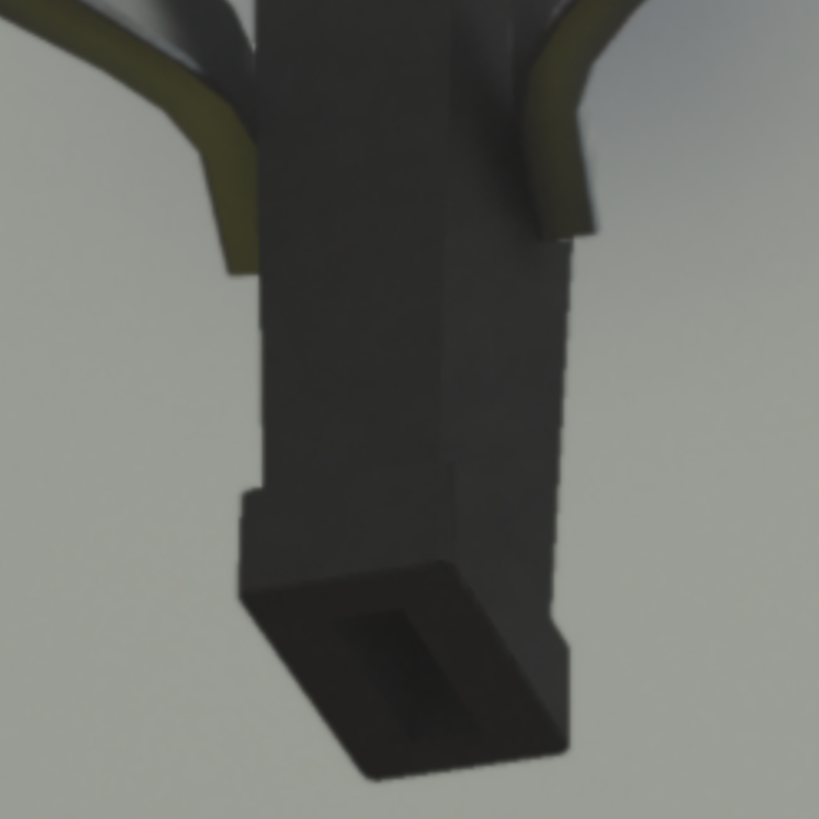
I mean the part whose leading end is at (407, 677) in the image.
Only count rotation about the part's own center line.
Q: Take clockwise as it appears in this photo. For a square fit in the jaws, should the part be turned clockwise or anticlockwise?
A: clockwise
